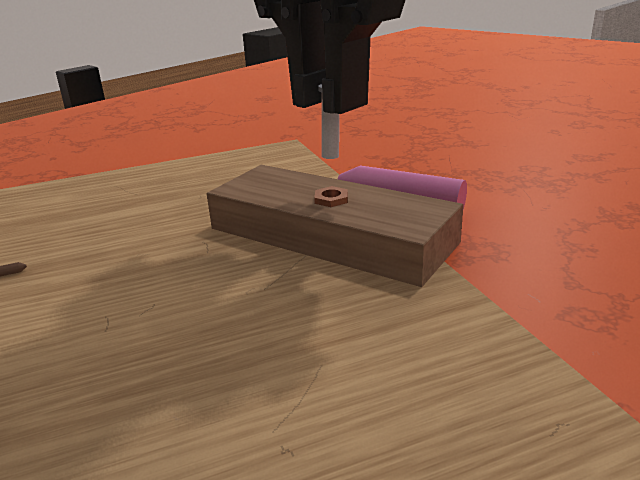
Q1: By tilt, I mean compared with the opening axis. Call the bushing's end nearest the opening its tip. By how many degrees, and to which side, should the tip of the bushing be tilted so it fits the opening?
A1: 3° to the right
